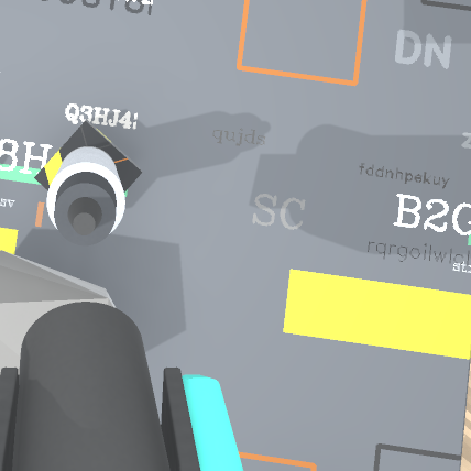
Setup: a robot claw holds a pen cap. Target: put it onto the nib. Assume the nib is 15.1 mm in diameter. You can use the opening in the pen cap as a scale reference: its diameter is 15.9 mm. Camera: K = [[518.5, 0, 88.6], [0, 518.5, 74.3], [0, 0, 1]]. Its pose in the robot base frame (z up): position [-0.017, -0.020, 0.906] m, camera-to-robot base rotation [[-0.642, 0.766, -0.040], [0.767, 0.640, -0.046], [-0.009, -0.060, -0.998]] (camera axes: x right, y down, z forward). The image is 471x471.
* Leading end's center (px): (82, 350)
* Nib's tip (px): (84, 224)
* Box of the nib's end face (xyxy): [72, 212, 95, 235]
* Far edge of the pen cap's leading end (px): (77, 398)
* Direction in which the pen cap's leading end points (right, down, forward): [-0.07, -0.29, 0.95]
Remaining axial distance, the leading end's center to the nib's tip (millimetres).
Can't tell exactly when looking along the axis: roughly 18 to 30 mm. A side view would help.
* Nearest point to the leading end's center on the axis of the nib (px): (80, 266)
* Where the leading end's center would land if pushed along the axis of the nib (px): (85, 285)
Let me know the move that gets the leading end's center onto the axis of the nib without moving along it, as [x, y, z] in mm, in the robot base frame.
[-9.1, -8.0, 0.0]
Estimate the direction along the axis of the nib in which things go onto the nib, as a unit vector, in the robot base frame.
[0.00, 0.00, -1.00]
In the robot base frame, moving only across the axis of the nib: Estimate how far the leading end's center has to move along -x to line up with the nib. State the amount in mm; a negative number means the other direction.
+9.1
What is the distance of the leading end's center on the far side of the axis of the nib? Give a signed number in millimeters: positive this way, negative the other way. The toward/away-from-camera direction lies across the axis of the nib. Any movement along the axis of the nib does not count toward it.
+12.1
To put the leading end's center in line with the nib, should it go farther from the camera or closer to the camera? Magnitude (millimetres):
12.1 mm closer
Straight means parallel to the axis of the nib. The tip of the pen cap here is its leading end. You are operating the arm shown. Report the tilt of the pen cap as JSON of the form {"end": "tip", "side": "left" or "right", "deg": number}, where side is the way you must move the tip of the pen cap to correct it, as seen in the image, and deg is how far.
{"end": "tip", "side": "right", "deg": 6}
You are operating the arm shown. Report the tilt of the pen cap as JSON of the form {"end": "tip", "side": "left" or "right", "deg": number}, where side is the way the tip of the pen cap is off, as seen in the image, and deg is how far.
{"end": "tip", "side": "left", "deg": 6}
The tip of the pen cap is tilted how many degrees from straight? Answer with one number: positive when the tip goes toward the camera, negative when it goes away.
+20°
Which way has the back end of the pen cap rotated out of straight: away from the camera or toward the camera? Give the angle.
Away from the camera, 20°
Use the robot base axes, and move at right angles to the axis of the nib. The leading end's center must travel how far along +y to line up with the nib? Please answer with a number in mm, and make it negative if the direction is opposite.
-8.0
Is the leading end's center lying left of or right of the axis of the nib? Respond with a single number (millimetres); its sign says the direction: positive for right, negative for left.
+1.0
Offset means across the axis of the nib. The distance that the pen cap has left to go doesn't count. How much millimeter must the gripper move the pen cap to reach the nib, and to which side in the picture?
1.0 mm to the left
